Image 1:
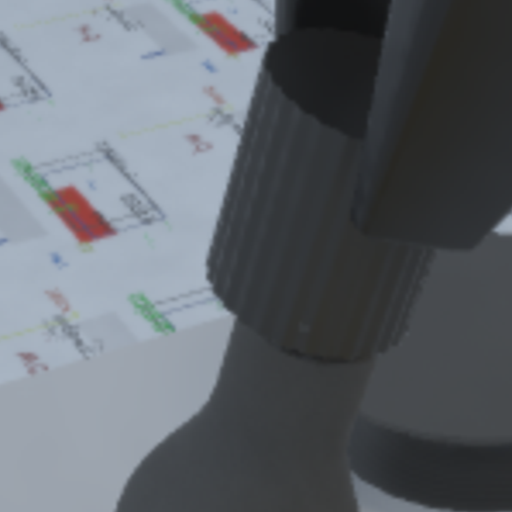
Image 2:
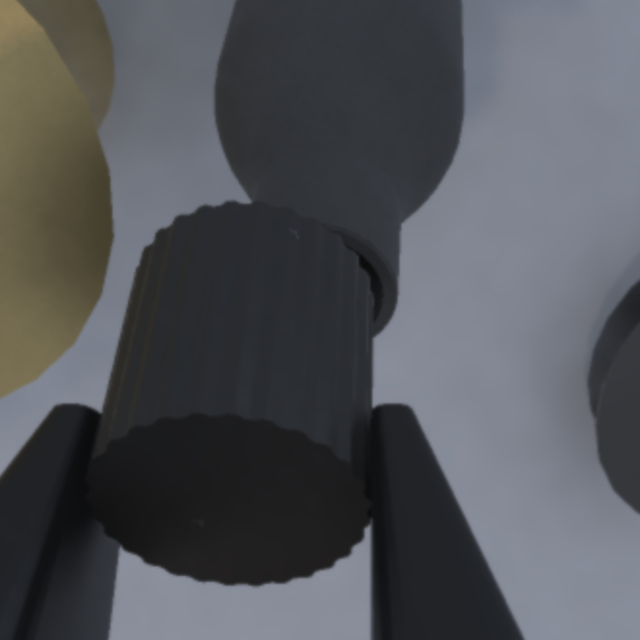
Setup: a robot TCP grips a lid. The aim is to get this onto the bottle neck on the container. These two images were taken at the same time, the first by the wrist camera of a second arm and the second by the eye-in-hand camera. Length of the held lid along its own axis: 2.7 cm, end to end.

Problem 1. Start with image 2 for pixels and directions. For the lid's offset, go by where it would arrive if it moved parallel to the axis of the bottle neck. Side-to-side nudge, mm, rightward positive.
6.4 mm
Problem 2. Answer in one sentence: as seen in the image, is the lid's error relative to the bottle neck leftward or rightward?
Its error is leftward.
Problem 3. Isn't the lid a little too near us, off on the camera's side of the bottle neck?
Yes
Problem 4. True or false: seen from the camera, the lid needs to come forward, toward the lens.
False
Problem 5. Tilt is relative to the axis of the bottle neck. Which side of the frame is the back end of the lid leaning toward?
Right
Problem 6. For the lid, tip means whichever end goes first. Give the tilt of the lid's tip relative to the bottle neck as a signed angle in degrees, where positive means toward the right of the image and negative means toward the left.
-2°
